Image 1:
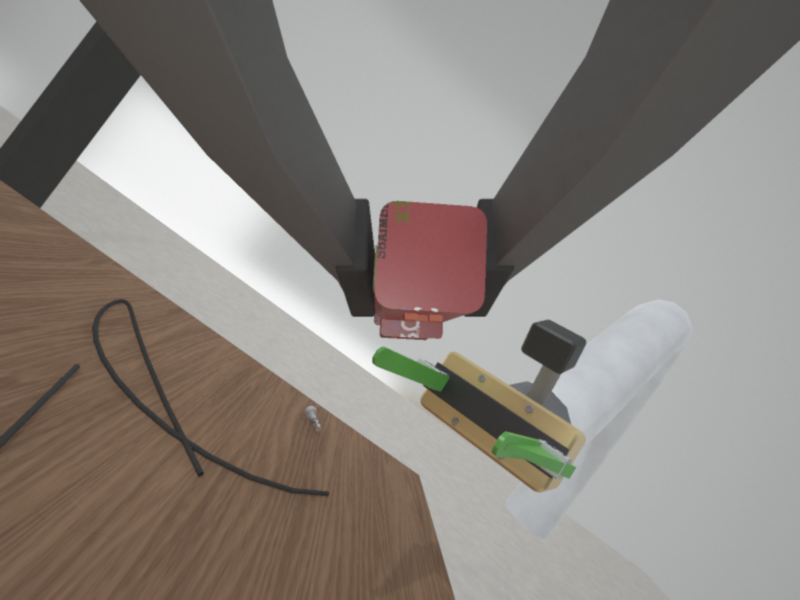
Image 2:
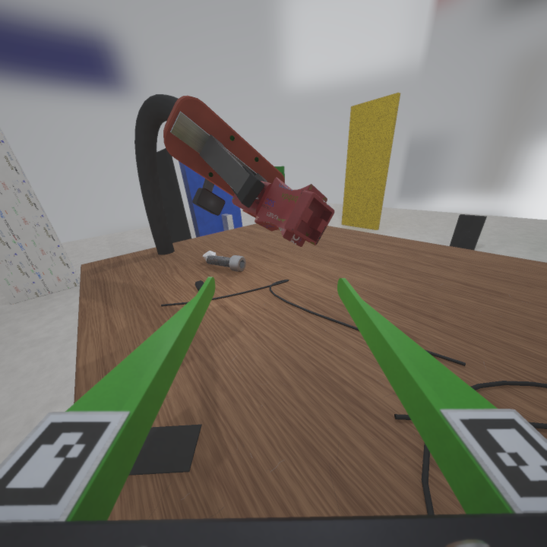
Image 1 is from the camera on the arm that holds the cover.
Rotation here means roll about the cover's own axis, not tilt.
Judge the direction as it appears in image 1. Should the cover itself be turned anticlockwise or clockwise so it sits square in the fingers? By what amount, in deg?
3° anticlockwise
